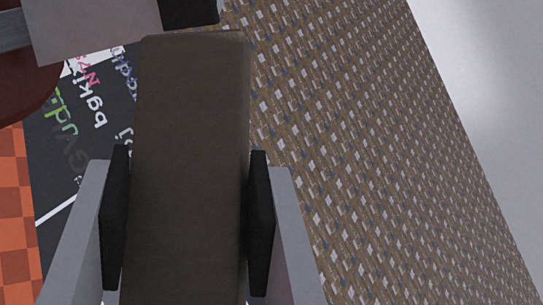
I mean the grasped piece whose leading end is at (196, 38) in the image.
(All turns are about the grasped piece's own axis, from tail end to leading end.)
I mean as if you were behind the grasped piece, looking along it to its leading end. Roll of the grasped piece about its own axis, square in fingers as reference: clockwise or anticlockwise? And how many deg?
anticlockwise, 16°
